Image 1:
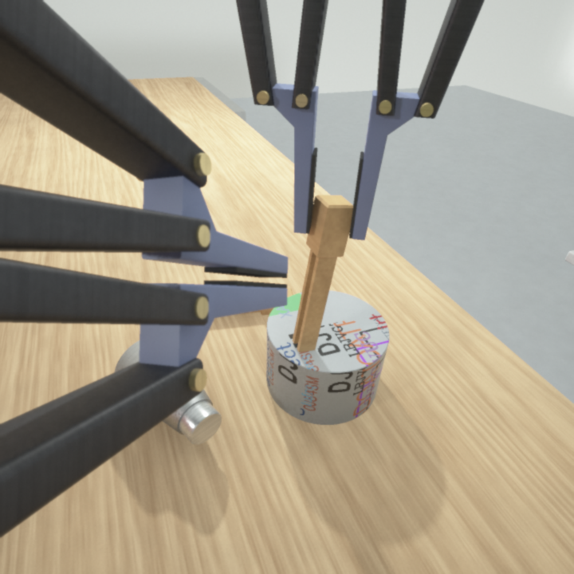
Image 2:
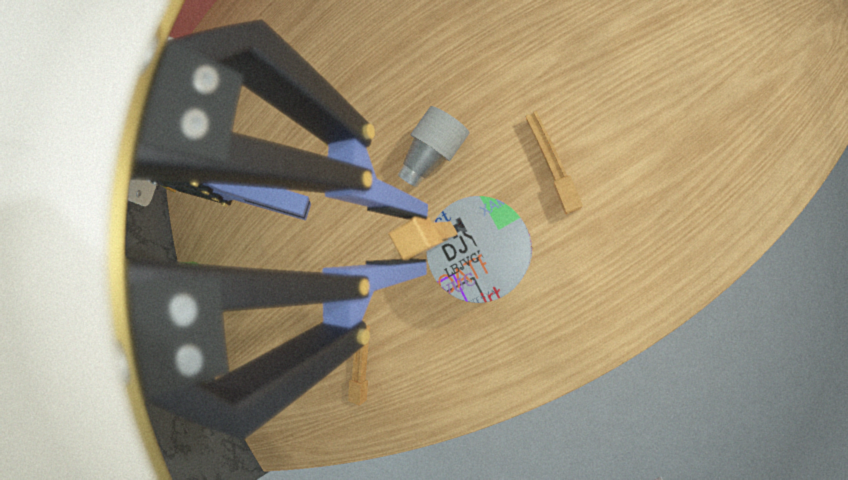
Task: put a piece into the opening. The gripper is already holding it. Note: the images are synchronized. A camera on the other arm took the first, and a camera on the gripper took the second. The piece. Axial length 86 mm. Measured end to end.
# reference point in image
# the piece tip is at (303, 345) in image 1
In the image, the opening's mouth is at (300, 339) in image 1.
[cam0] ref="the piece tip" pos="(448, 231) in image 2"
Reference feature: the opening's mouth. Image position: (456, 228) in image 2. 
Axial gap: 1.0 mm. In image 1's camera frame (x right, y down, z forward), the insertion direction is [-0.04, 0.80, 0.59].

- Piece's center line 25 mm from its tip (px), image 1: (311, 309)
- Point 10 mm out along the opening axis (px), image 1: (301, 326)
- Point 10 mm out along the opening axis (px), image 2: (452, 227)
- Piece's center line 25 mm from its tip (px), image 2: (440, 233)
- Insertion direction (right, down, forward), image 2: [0.36, 0.02, 0.93]
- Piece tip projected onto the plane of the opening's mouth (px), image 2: (448, 231)
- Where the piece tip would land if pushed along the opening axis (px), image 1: (303, 346)
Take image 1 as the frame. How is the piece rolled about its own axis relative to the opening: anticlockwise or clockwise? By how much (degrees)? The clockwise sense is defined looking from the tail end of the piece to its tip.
0°
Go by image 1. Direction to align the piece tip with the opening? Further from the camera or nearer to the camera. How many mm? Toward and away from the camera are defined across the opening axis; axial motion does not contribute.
6.0 mm further
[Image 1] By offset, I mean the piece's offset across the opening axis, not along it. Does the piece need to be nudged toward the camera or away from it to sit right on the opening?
Away from it
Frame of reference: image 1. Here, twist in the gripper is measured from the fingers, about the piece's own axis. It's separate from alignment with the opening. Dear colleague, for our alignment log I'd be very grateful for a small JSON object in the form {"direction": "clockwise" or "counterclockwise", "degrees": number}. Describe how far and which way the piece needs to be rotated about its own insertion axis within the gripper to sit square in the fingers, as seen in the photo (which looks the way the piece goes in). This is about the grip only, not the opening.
{"direction": "clockwise", "degrees": 30}
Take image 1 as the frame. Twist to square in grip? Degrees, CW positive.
+30°
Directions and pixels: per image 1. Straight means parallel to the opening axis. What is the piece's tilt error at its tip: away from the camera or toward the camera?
The tip is off by 5° toward the camera.
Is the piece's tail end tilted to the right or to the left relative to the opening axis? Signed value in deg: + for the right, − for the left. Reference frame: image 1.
6
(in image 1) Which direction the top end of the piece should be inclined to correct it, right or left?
It should be inclined to the left.
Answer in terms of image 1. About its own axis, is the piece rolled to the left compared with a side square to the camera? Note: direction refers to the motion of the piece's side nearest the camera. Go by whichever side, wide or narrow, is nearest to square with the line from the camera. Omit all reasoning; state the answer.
No
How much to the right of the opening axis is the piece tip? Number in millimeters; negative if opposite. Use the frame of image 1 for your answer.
1.8
